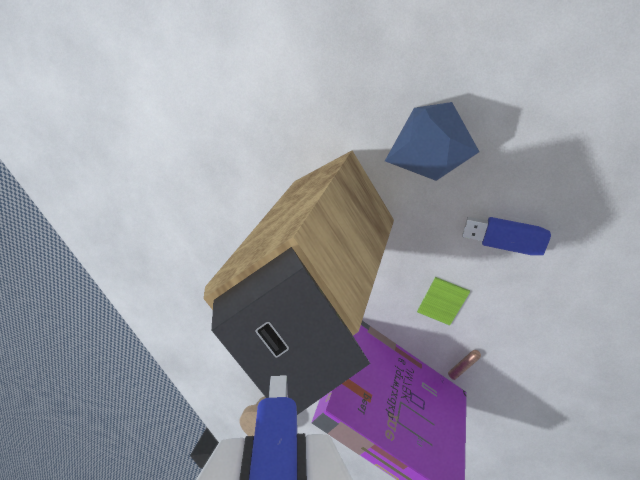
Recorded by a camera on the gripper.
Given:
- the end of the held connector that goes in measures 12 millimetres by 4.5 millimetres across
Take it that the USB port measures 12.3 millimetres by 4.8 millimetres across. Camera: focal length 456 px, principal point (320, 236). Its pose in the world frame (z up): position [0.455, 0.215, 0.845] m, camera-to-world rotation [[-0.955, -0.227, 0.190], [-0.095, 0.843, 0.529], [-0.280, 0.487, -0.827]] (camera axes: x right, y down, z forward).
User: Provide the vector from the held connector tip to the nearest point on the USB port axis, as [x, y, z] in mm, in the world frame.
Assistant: [-1.2, 0.0, -0.6]

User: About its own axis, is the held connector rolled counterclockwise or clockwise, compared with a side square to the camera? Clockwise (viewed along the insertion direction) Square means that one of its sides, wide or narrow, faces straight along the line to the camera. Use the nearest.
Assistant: counterclockwise

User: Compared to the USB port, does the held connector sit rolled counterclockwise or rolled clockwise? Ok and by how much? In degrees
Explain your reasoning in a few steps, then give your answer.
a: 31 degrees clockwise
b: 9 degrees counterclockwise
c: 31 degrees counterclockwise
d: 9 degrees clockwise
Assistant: Across its leading end, its midline runs from (271, 394) to (287, 393)
Matched to the USB port, that would run from (272, 397) to (286, 389)
So it's rolled about 31° clockwise
So: a

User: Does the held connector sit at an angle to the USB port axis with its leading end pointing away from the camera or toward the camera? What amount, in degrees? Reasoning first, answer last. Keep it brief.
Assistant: Leading end at (279, 393)
20 mm back along its center line: (276, 447)
If it were straight, that would be at (289, 439)
The difference has a component of 5.2 px away from the camera
At about 3.65 px/mm, that's 5.2 / 3.65 = 1.4 mm
Its back end leans asin(1.4 / 20) = 4° that way, so its leading end points toward the camera
So: toward, 4 degrees

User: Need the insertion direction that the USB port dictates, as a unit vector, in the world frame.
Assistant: [0.42, 0.34, -0.84]

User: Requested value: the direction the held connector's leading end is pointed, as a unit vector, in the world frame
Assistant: [0.30, 0.24, -0.92]

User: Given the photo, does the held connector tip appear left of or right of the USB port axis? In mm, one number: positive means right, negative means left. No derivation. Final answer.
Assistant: -1.3

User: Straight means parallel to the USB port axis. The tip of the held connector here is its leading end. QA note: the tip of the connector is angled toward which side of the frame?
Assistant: Right

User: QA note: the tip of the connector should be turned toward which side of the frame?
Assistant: Left

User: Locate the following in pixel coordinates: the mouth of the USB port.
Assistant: (272, 339)

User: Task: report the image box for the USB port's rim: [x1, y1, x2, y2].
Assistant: [256, 322, 287, 356]

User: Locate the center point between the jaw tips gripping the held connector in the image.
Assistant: (276, 447)

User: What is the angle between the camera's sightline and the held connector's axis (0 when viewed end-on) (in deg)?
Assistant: 37 degrees

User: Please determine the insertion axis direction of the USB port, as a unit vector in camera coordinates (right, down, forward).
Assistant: [-0.20, -0.22, 0.96]

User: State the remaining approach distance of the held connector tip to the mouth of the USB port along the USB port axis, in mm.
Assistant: 34.4 mm

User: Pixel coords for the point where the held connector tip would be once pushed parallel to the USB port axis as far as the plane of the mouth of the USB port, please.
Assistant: (268, 340)
